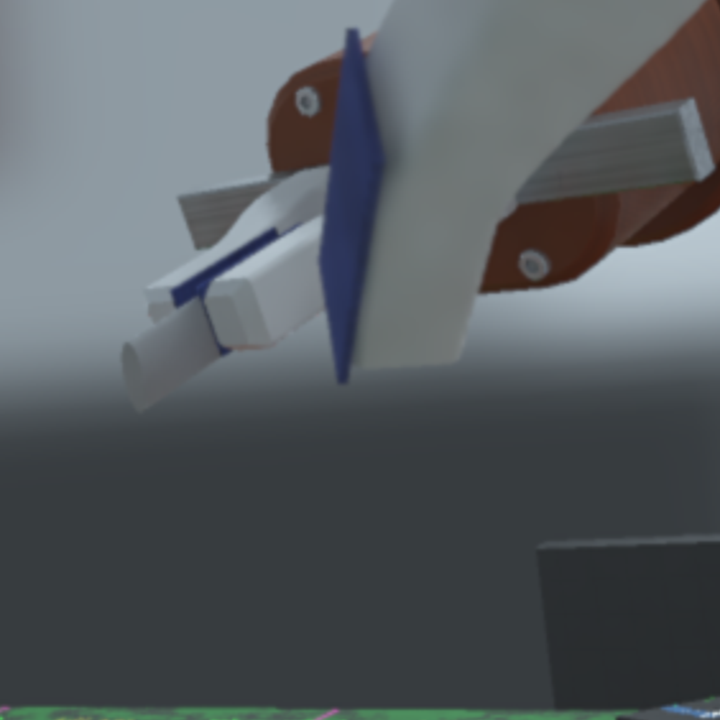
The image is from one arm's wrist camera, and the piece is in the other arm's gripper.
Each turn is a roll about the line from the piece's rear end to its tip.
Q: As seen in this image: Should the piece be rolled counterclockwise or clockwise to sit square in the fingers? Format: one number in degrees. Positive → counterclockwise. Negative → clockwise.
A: +15
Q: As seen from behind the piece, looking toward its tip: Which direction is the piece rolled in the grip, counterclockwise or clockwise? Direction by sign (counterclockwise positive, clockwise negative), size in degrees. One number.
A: +15
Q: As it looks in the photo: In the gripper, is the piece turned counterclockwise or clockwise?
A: clockwise
